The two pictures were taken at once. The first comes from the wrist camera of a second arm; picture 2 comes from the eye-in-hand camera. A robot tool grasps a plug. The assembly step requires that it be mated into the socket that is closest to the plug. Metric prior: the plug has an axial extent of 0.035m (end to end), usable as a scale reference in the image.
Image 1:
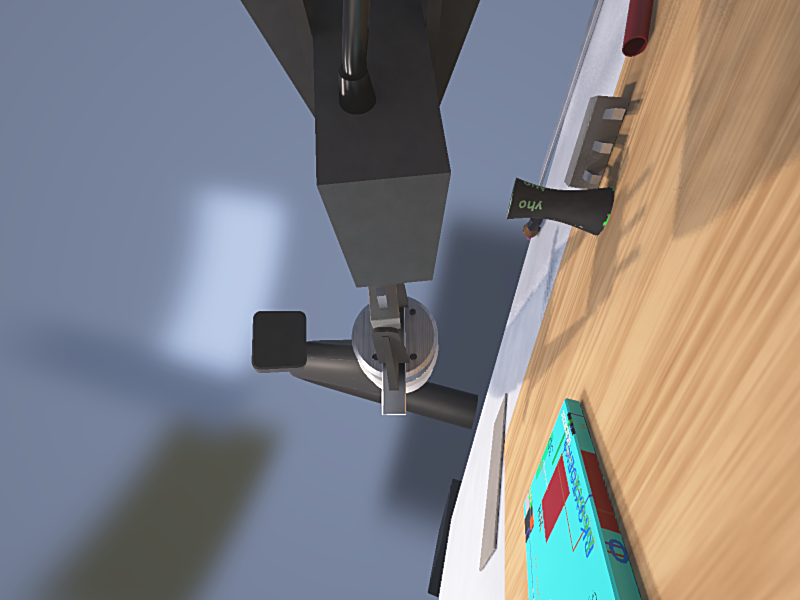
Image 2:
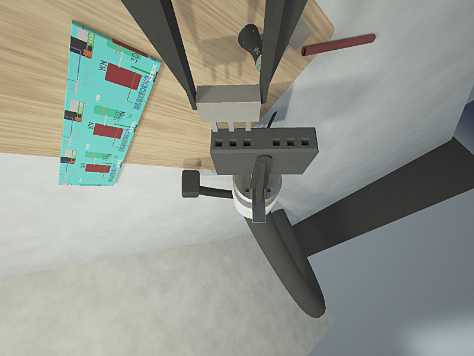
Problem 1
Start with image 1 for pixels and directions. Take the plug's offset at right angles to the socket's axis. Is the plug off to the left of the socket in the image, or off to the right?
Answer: It's off to the left.
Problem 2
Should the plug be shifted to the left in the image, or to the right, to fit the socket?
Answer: It should be shifted to the right.
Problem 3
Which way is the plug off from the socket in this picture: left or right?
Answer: left
